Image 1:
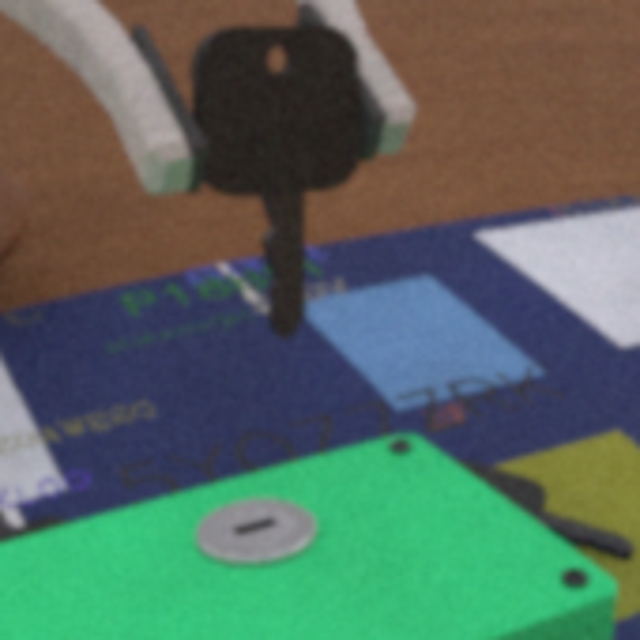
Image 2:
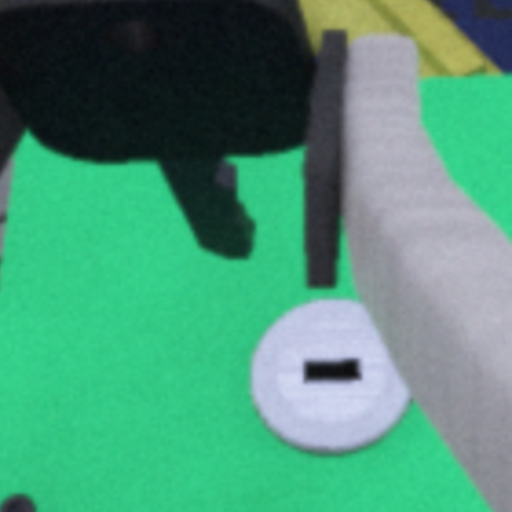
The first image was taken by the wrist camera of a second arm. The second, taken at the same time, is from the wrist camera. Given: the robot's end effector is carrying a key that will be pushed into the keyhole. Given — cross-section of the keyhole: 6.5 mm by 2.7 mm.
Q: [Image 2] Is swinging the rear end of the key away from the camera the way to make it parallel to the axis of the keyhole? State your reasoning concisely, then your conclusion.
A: If it were straight, the key would be seen about 30° from end-on
It's seen about 28° from end-on
Its rear end leans 30 - 28 = 2° towards the camera, so its tip points away from the camera
Answer: Yes
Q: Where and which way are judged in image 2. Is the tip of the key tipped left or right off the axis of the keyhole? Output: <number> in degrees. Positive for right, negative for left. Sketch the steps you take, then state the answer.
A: Tip at (239,248)
30 mm back along its center line: (166,88)
If it were straight, that would be at (196,64)
The difference has a component of 33.5 px left
At about 12.69 px/mm, that's 33.5 / 12.69 = 2.6 mm
Its rear end leans asin(2.6 / 30) = 5° that way, so its tip points right
Answer: 5
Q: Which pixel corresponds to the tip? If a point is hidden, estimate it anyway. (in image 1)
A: (283,336)
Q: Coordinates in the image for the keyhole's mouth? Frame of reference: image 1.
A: (255,526)
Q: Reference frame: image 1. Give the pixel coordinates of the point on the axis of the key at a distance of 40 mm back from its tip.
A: (276,60)
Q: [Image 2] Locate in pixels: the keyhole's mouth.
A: (332,371)
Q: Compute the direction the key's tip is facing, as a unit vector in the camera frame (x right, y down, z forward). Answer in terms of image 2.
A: [0.10, 0.50, 0.86]
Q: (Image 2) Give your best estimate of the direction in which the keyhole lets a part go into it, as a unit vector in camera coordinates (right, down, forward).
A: [0.03, 0.56, 0.83]
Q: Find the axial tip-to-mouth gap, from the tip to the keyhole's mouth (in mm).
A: 29.6 mm
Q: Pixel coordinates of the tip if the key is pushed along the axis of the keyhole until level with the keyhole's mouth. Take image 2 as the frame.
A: (269,376)
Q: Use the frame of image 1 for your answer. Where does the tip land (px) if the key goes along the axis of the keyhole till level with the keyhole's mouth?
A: (295,513)
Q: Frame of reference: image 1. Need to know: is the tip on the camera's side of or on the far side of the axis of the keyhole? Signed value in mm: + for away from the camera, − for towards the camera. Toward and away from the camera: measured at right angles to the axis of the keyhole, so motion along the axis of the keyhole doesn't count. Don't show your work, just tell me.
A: 3.1
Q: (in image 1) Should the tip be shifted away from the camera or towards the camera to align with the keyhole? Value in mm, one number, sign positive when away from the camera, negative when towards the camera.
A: -3.1
